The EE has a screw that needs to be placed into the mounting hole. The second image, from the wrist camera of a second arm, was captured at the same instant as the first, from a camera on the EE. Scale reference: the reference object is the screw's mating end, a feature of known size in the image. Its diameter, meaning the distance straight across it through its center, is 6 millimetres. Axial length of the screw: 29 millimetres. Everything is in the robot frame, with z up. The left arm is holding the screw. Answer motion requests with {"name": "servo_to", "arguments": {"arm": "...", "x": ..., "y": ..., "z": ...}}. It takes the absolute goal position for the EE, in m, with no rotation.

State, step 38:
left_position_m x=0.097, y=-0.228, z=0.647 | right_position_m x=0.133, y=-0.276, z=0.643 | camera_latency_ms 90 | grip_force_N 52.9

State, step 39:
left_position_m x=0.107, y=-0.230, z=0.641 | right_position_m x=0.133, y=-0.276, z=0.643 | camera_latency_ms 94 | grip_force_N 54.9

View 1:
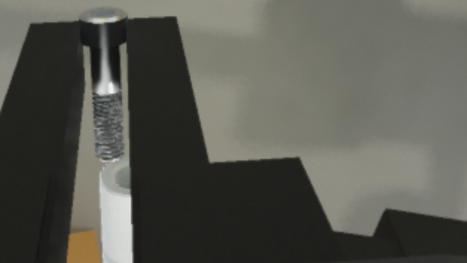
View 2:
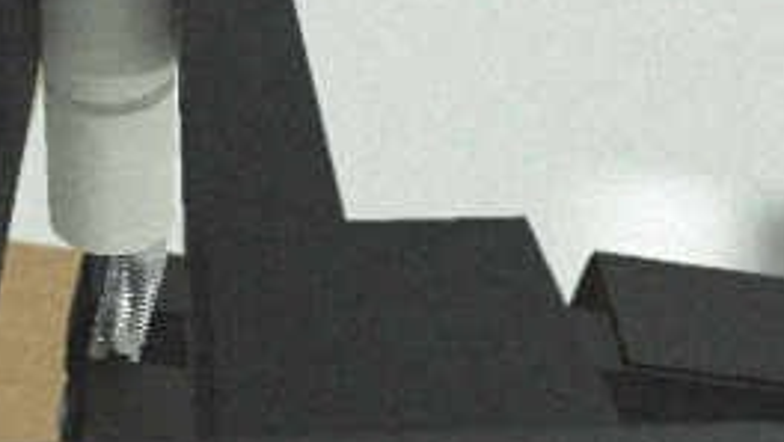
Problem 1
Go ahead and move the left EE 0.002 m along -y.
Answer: {"name": "servo_to", "arguments": {"arm": "left", "x": 0.107, "y": -0.232, "z": 0.641}}
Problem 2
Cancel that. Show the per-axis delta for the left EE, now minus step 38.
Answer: x=0.010, y=-0.002, z=-0.006
